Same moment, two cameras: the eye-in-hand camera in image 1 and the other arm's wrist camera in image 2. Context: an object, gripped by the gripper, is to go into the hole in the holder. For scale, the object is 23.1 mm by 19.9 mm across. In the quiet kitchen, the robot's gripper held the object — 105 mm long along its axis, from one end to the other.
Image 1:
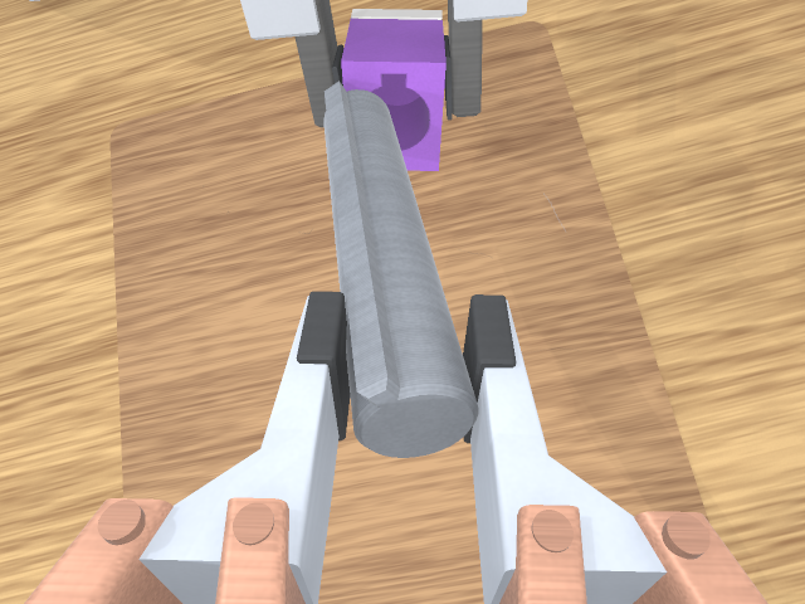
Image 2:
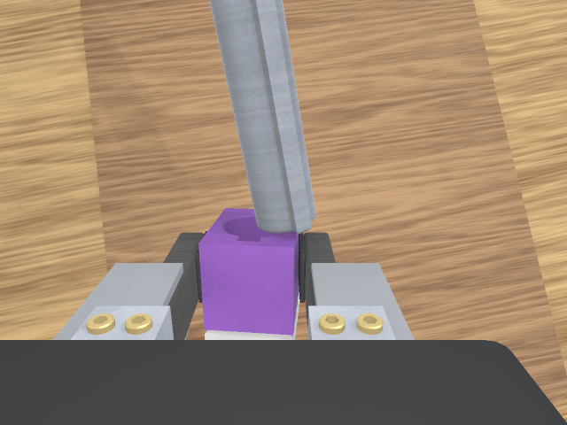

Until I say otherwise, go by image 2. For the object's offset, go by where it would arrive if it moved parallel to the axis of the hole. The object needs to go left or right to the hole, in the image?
Left
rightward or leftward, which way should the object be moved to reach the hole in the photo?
leftward
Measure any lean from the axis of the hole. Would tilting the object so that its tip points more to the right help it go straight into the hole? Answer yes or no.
no
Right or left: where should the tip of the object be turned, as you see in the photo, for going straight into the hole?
left
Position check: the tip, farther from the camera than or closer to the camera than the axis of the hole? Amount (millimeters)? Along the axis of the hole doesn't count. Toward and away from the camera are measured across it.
closer, 2.1 mm
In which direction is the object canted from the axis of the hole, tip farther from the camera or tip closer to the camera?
farther
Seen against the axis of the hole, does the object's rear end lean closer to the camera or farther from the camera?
closer
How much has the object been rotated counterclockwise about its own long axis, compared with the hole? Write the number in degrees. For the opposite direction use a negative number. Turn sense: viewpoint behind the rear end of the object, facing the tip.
30
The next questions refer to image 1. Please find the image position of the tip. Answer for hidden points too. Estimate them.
[357, 121]
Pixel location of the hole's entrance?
[393, 120]
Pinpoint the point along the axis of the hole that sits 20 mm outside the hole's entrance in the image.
[391, 158]
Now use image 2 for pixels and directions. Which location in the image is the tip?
[287, 221]
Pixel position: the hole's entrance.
[255, 225]
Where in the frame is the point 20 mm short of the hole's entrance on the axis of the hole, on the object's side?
[254, 167]
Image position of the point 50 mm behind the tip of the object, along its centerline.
[258, 65]
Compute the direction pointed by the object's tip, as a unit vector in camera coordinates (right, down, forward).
[0.17, 0.92, 0.35]
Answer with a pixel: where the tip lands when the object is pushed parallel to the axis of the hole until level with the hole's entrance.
[287, 227]
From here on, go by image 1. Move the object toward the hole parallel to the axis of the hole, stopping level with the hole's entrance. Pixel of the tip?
[357, 117]
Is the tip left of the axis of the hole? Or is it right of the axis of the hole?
left
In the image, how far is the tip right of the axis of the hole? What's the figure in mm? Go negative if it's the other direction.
-10.8
